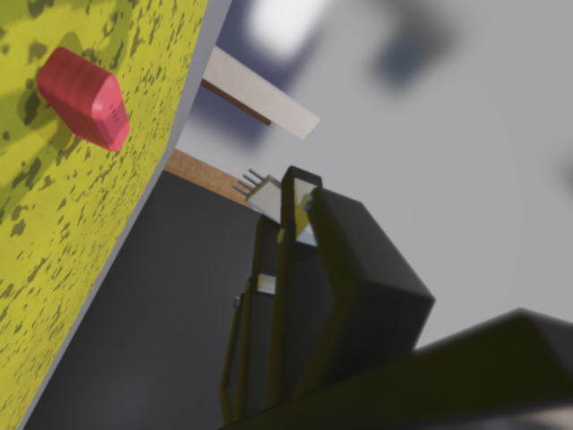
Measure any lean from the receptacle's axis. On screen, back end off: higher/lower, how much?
Lower, 8°
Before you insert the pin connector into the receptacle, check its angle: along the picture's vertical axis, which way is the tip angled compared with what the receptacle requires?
Up
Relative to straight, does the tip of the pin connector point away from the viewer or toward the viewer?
toward
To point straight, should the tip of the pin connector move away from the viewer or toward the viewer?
away
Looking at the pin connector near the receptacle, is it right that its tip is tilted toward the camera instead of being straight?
Yes
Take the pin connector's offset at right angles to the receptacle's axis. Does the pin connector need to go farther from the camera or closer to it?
Closer to the camera, by 1.8 mm.
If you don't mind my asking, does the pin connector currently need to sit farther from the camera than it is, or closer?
closer
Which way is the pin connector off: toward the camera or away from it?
Away from the camera, 1.8 mm.
